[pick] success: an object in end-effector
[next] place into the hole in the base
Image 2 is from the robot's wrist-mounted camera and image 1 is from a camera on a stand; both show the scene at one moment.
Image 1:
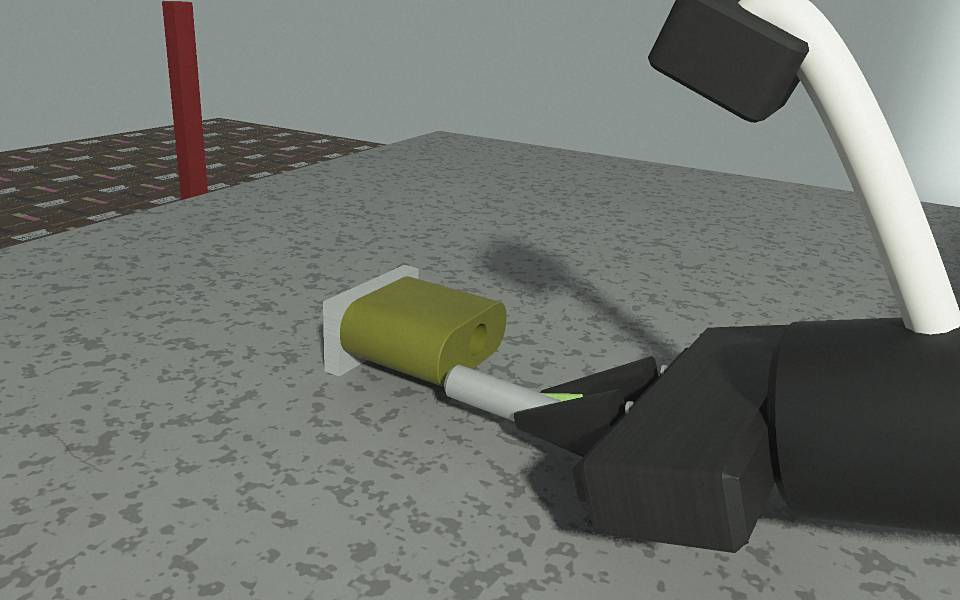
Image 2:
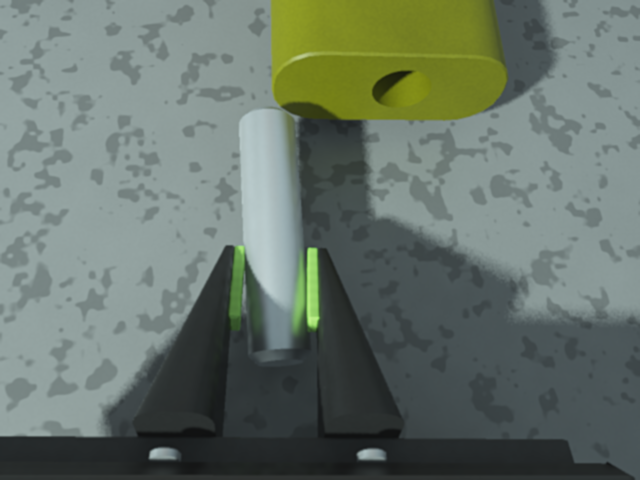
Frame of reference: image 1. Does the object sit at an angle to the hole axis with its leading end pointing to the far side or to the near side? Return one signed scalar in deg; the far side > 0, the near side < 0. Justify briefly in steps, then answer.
If it were straight, the object would be seen about 63° from end-on
It's seen about 66° from end-on
Its rear end leans 66 - 63 = 3° to the far side, so its leading end points to the near side
Answer: -3

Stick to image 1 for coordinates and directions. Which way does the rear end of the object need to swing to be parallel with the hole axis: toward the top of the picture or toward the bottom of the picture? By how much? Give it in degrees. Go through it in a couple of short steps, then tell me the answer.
Leading end at [450, 379]
30 mm back along its center line: [514, 402]
If it were straight, that would be at [513, 401]
The difference has a component of 1.4 px toward the bottom of the picture
At about 2.51 px/mm, that's 1.4 / 2.51 = 0.6 mm
Its rear end leans asin(0.6 / 30) = 1° that way, so its leading end points toward the top of the picture
Answer: 1 deg up

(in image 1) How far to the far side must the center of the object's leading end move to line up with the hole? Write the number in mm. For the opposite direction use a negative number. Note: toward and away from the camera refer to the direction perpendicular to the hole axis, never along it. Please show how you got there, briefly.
Image 1: leading end at [450, 379], hole at [478, 339]
Image 2: leading end at [267, 117], hole at [401, 89]
Let g be the gap along the axis, d the offset away from image 1's camera, and s the offset downward in image 1
s ≈ 20.2 mm
In image 1 it looks -6.4 mm out along the axis: 0.9 g + 0.43 d - 0.01 s = -6.4
In image 2 it looks -34.2 mm across the axis (right is positive): 0.69 d - 0.73 s = -34.2
Solving: g = 6.6 mm, d = -28.2 mm
Answer: +28.2
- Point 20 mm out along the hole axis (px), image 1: [516, 351]
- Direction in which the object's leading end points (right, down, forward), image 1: [-0.88, -0.27, 0.40]
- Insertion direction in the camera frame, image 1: [-0.86, -0.24, 0.45]
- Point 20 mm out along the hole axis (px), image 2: [409, 157]
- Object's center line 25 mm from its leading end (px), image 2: [272, 208]
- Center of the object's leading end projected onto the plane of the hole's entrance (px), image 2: [266, 94]
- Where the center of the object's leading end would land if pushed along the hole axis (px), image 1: [436, 374]
